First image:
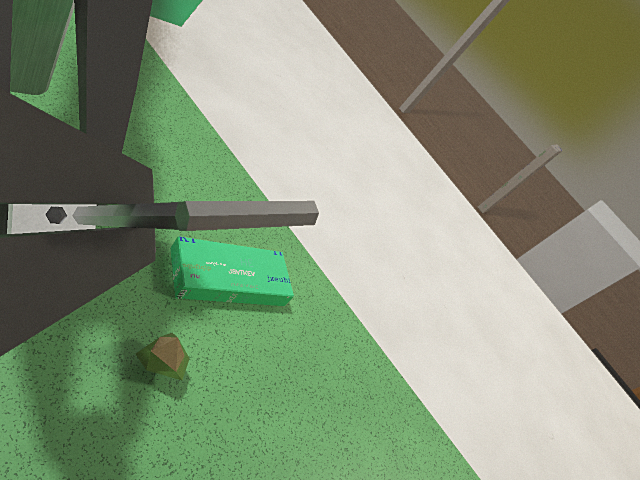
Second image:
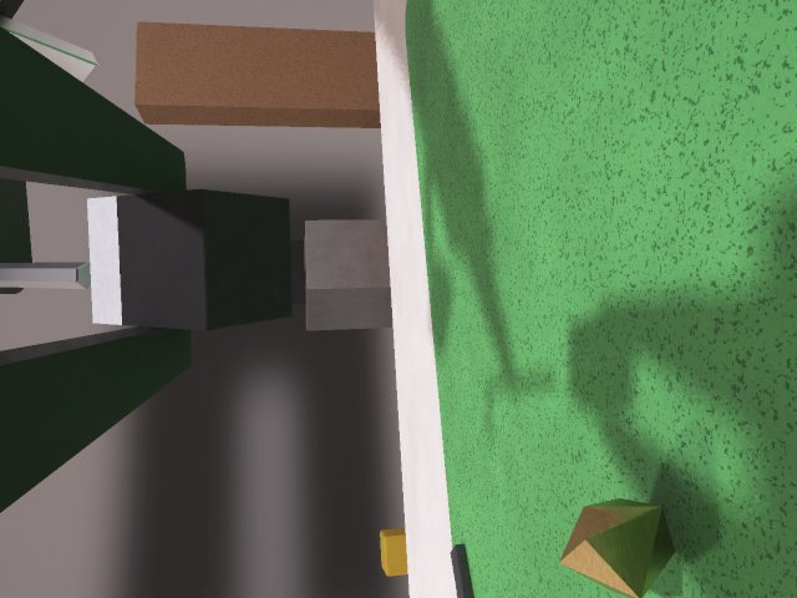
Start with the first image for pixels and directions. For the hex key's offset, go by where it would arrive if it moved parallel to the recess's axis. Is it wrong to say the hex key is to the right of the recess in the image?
No
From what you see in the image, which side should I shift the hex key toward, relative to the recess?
The left
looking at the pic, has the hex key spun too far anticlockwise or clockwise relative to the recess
anticlockwise
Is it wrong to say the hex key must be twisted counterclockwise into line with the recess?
Yes
